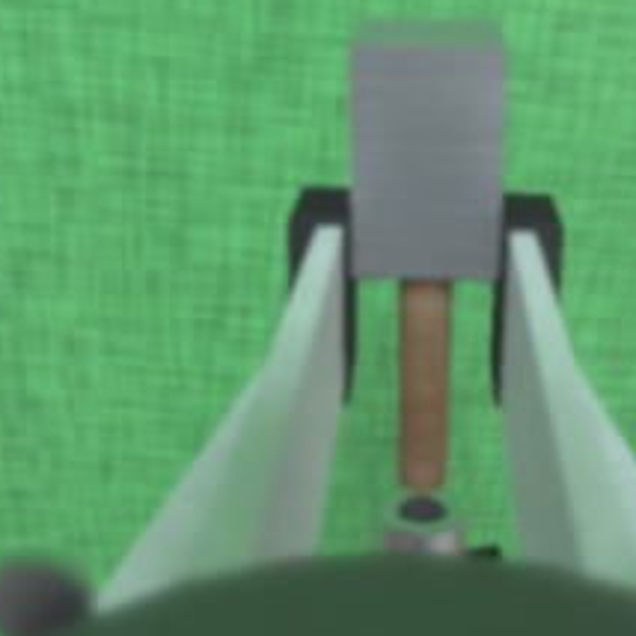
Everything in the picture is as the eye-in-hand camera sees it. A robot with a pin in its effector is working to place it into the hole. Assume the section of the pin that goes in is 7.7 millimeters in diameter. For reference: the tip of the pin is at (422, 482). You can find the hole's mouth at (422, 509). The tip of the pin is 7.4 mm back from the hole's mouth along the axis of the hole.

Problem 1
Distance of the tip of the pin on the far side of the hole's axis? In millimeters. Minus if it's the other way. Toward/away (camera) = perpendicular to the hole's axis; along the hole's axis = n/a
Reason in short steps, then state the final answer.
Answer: Tip at (422, 482), hole at (422, 509)
Gap along the axis ≈ 7.4 mm
Pushed straight in, it lands at (421, 523)
Its miss has a component of 13.9 px towards the camera
Scale that way ≈ 3.39 px/mm
Offset = 13.9 / 3.39 = 4.1 mm
So: -4.1
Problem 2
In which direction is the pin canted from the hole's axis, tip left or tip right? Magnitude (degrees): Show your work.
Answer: Tip at (422, 482)
50 mm back along its center line: (427, 167)
If it were straight, that would be at (431, 165)
The difference has a component of 3.8 px left
At about 7.42 px/mm, that's 3.8 / 7.42 = 0.5 mm
Its rear end leans asin(0.5 / 50) = 1° that way, so its tip points right
So: 1° right
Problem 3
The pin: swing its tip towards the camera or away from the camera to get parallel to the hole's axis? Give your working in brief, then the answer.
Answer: If it were straight, the pin would be seen about 59° from end-on
It's seen about 58° from end-on
Its rear end leans 59 - 58 = 1° towards the camera, so its tip points away from the camera
So: Towards
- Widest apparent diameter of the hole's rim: 50 px
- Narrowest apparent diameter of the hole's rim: 27 px
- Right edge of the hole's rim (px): (447, 509)
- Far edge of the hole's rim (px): (422, 496)
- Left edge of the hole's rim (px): (397, 508)
